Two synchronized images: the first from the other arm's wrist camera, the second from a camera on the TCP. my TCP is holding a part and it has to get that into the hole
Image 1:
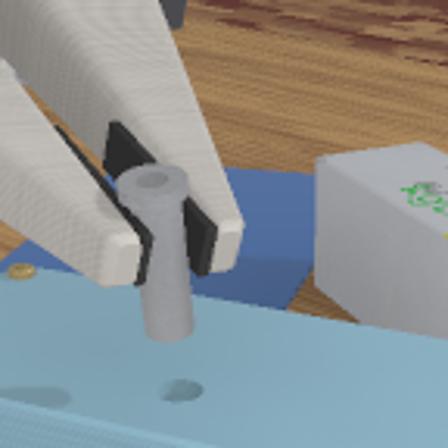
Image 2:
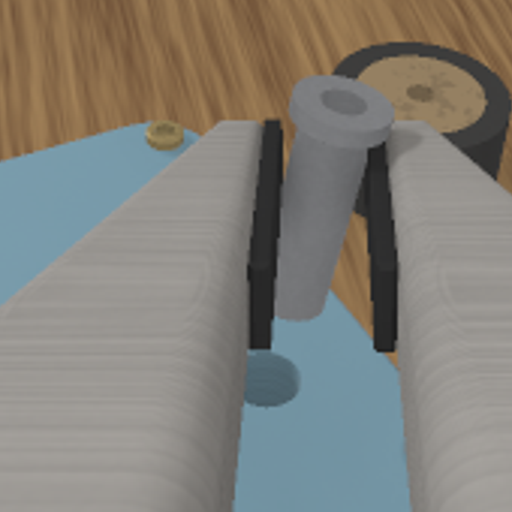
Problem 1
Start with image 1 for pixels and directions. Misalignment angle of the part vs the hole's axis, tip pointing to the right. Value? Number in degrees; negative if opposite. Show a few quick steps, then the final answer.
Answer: Tip at [169, 328]
20 mm back along its center line: [155, 209]
If it were straight, that would be at [165, 200]
The difference has a component of 9.6 px to the left
At about 7.0 px/mm, that's 9.6 / 7.0 = 1.4 mm
Its rear end leans asin(1.4 / 20) = 4° that way, so its tip points to the right
Answer: 4
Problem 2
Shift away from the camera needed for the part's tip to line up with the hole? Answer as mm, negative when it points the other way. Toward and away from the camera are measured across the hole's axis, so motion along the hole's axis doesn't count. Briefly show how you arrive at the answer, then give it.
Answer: Image 1: tip at [169, 328], hole at [178, 390]
Image 2: tip at [289, 297], hole at [265, 379]
Let g be the gap along the axis, d the offset away from image 1's camera, and s the offset to the right in image 1
s ≈ -0.9 mm
In image 1 it looks 9.3 mm out along the axis: 0.9 g + 0.44 d = 9.3
In image 2 it looks 8.6 mm out along the axis: 0.67 g - 0.66 d + 0.33 s = 8.6
Solving: g = 11.3 mm, d = -2.0 mm
Answer: 2.0
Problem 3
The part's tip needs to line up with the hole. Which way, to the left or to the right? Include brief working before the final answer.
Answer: Tip at [169, 328], hole at [178, 390]
Gap along the axis ≈ 11.4 mm
Pushed straight in, it lands at [172, 396]
Its miss has a component of 5.9 px to the left
Scale that way ≈ 6.44 px/mm
Offset = 5.9 / 6.44 = 0.9 mm
Answer: right
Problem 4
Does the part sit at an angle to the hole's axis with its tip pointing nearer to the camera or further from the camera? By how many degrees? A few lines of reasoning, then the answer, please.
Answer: If it were straight, the part would be seen about 66° from end-on
It's seen about 57° from end-on
Its rear end leans 66 - 57 = 9° nearer to the camera, so its tip points further from the camera
Answer: further, 9 degrees
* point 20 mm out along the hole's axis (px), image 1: [173, 269]
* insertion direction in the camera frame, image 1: [0.01, 0.88, 0.47]
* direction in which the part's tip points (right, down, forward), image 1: [0.07, 0.79, 0.60]
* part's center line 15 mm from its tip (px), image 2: [321, 182]
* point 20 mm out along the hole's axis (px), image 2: [278, 244]
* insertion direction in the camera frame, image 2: [-0.10, 0.81, 0.58]
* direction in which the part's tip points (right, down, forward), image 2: [-0.23, 0.85, 0.48]
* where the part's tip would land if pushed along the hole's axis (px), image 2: [281, 371]
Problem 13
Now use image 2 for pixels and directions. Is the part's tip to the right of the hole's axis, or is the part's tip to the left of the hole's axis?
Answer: right
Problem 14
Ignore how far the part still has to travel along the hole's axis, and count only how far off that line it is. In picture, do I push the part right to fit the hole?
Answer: No
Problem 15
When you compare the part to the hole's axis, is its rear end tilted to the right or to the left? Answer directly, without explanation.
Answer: right
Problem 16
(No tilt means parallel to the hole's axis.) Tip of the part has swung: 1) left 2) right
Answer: 1
